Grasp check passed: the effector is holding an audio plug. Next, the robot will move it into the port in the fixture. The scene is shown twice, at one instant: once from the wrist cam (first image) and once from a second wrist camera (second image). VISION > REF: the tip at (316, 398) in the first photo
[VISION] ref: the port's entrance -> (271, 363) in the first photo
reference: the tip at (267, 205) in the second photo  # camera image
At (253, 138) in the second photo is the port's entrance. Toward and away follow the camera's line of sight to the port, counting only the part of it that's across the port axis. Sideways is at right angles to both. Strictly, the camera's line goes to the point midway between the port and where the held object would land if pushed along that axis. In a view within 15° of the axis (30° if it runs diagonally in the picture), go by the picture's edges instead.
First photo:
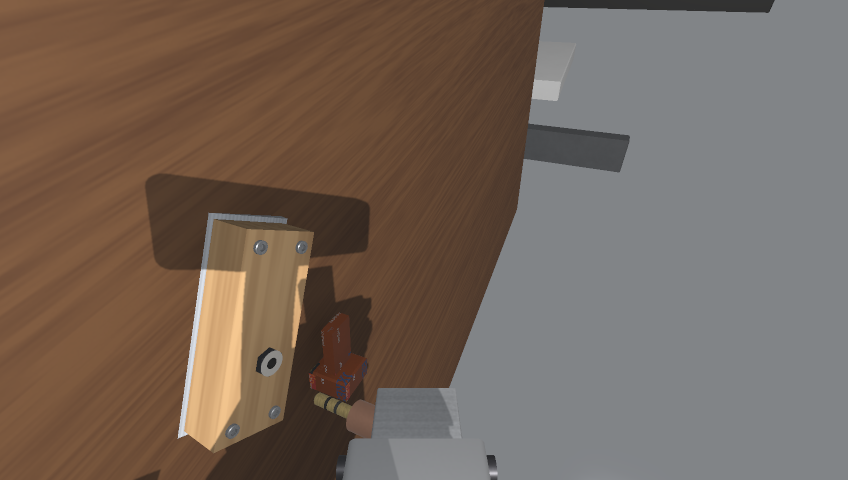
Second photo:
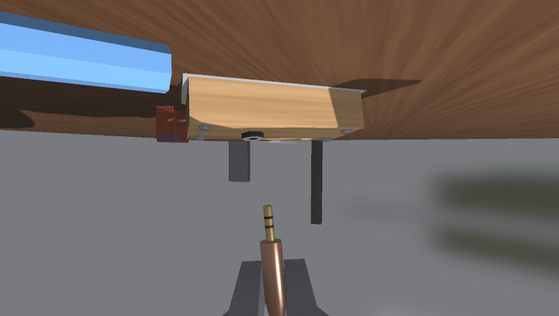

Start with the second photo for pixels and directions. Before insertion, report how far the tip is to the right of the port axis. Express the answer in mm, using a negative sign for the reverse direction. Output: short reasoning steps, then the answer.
Tip at (267, 205), port at (253, 138)
Gap along the axis ≈ 28.2 mm
Pushed straight in, it lands at (263, 134)
Its miss has a component of 10.7 px to the right
Scale that way ≈ 2.4 px/mm
Offset = 10.7 / 2.4 = 4.5 mm
=> 4.5

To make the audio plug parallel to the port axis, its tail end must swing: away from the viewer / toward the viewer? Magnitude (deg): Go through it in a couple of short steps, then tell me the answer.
Tip at (267, 205)
30 mm back along its center line: (274, 283)
If it were straight, that would be at (271, 284)
The difference has a component of 1.3 px away from the viewer
At about 0.88 px/mm, that's 1.3 / 0.88 = 1.5 mm
Its tail end leans asin(1.5 / 30) = 3° that way, so its tip points toward the viewer
=> Toward, 3 degrees

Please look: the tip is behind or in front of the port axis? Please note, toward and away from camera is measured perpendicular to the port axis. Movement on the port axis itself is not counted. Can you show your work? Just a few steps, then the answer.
The second photo: tip at (267, 205), port at (253, 138)
The first photo: tip at (316, 398), port at (271, 363)
Let g be the gap along the axis, d the offset away from the second photo's camera, and s the offset to the right in the second photo
s ≈ 4.5 mm
In the second photo it looks 26.2 mm out along the axis: 0.98 g + 0.2 d = 26.2
In the first photo it looks 2.7 mm across the axis (down is positive): -0.77 d - 0.64 s = 2.7
Solving: g = 28.2 mm, d = -7.2 mm
=> In front

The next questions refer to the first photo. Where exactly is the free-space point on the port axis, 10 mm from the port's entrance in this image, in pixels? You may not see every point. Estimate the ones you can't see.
(292, 374)

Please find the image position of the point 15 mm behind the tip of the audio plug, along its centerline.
(358, 416)

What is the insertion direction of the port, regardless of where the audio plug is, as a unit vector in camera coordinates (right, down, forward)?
[-0.85, -0.22, 0.48]

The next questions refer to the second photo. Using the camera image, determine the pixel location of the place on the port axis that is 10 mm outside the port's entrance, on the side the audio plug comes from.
(254, 161)

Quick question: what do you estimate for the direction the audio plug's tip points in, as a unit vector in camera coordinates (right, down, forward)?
[-0.09, -0.99, 0.06]

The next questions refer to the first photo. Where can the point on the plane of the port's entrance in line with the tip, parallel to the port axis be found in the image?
(252, 363)

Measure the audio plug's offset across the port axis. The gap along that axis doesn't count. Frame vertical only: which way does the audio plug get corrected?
Toward the top

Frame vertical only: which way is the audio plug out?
Toward the bottom
